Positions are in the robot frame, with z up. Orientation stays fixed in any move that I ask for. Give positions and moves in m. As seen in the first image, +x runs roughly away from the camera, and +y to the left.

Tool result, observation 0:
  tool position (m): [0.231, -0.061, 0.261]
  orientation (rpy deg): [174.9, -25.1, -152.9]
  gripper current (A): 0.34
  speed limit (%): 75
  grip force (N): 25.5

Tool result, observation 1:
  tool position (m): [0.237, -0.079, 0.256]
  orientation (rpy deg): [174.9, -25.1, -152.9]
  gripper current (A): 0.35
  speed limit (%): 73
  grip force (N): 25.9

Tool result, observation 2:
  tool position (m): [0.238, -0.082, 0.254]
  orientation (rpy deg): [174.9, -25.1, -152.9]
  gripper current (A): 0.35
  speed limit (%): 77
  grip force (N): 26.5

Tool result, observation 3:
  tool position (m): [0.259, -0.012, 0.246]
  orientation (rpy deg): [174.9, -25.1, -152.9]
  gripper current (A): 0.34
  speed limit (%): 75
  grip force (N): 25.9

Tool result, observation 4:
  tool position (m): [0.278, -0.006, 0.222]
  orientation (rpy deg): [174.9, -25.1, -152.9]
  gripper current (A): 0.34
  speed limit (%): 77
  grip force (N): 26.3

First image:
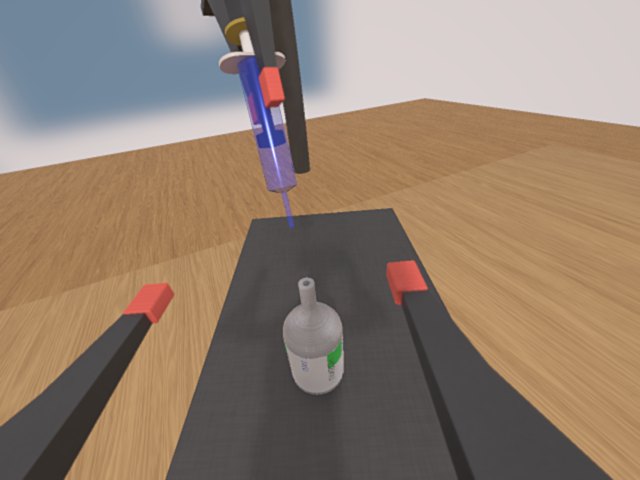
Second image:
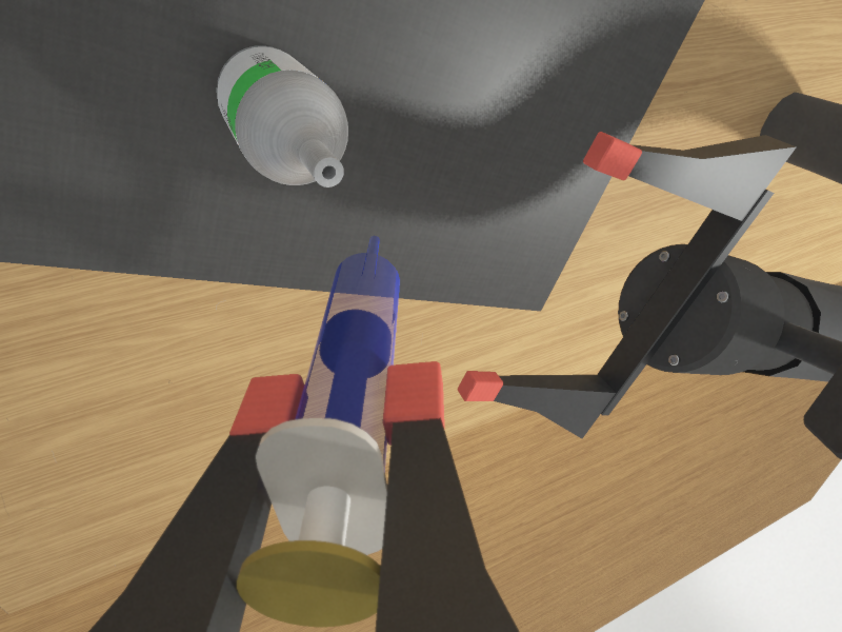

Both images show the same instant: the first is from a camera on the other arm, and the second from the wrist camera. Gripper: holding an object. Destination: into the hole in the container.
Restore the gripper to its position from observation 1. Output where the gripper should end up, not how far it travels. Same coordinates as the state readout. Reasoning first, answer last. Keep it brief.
Now at [0.278, -0.006, 0.222]
Move by [-0.041, -0.073, 0.034]
x: 0.278 - 0.041 = 0.237
y: -0.006 - 0.073 = -0.079
z: 0.222 + 0.034 = 0.256
So: [0.237, -0.079, 0.256]

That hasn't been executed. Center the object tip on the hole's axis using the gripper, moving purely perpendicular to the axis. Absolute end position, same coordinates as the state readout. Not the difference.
[0.279, -0.010, 0.222]

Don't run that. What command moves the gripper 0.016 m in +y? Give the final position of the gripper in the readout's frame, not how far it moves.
[0.278, 0.010, 0.222]
